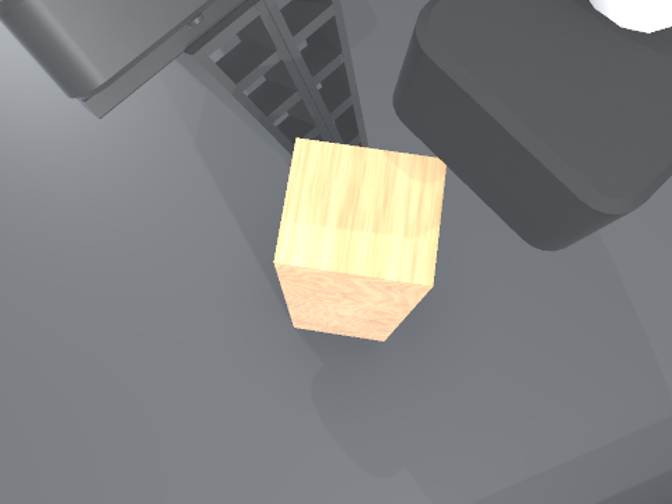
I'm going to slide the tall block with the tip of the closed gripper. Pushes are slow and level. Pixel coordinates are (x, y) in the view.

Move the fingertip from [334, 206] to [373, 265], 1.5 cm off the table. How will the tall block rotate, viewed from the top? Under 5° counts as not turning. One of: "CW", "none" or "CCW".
CW
